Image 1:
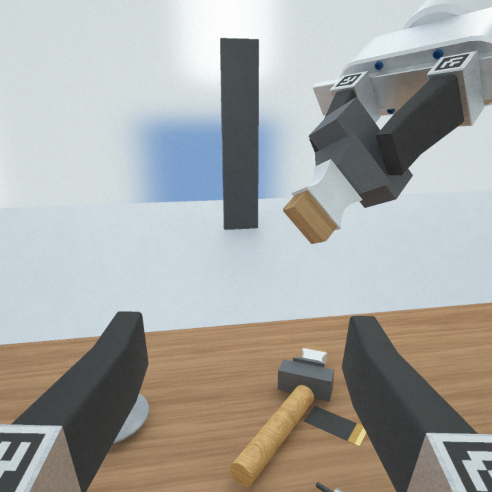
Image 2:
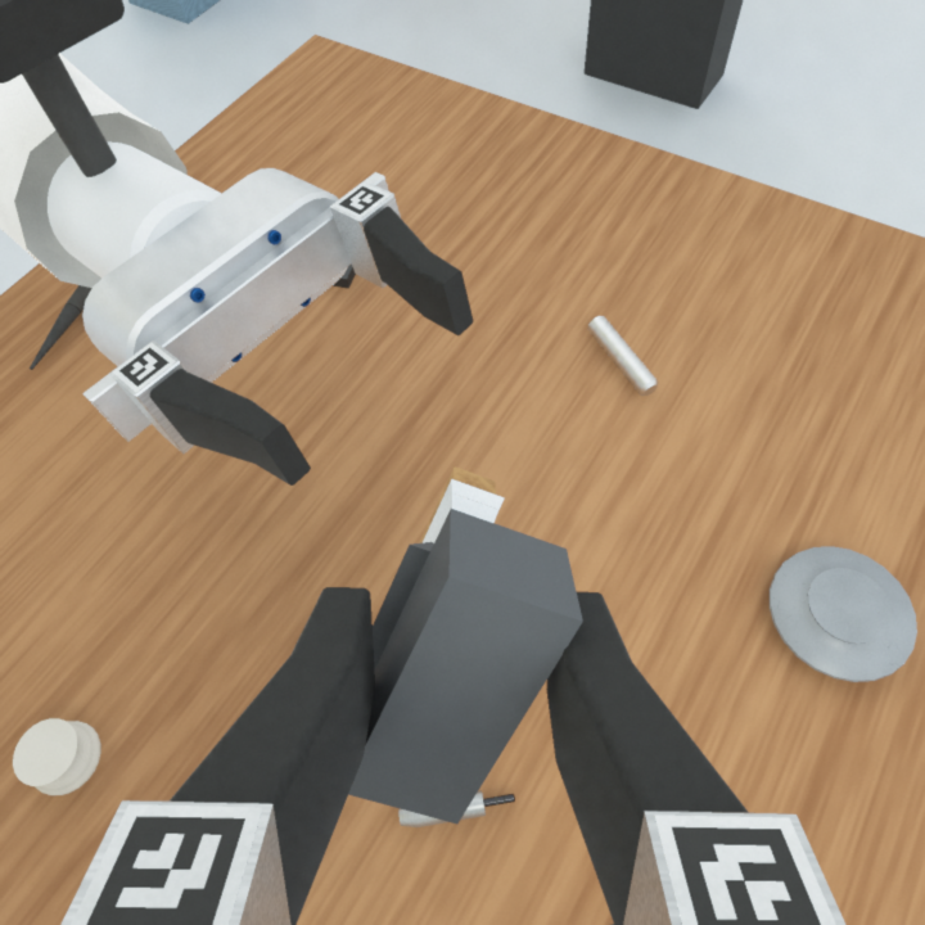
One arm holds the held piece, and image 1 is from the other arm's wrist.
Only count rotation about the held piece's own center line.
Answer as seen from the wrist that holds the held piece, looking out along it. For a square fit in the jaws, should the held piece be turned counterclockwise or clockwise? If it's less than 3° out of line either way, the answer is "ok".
Counterclockwise
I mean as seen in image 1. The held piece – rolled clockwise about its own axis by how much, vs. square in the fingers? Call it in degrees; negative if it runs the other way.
-22
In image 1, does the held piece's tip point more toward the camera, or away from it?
Toward
